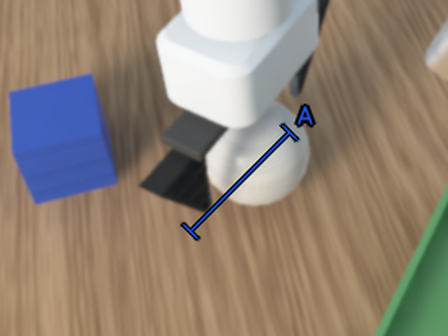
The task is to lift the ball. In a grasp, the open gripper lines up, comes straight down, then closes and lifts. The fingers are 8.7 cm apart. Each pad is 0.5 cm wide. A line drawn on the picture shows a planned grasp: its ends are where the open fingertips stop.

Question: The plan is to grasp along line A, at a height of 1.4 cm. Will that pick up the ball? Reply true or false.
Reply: true
